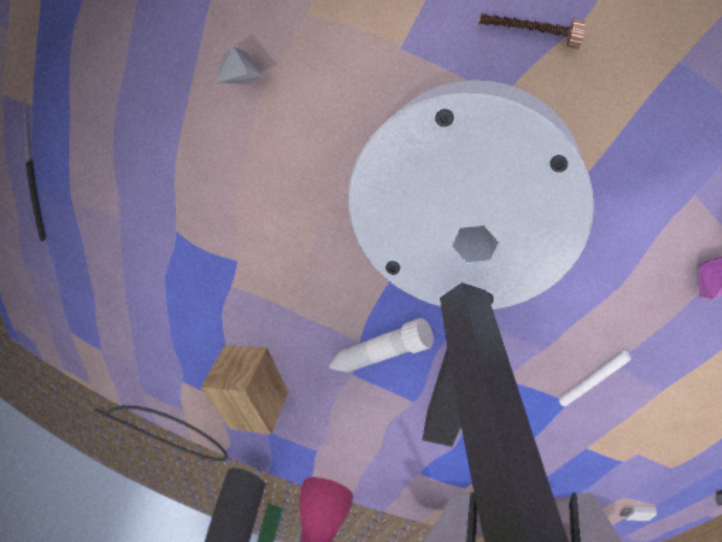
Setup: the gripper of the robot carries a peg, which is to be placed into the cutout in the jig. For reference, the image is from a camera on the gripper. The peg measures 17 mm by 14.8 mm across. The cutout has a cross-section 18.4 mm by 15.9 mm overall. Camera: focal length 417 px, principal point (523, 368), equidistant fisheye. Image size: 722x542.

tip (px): (464, 305)
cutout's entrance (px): (475, 244)
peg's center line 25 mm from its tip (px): (476, 357)
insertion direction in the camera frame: [0.00, -0.74, 0.67]
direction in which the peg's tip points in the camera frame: [-0.24, -0.68, 0.69]
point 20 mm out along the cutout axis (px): (469, 274)
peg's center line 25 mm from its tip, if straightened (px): (455, 363)
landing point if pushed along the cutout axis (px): (475, 242)
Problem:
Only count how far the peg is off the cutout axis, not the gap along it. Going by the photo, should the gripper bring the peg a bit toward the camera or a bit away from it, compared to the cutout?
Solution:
A bit away from the camera, 1.1 mm.
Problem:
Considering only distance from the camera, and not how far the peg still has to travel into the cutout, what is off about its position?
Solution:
It is too close to the camera
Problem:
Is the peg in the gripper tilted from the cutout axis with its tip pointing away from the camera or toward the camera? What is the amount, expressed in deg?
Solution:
away, 7°
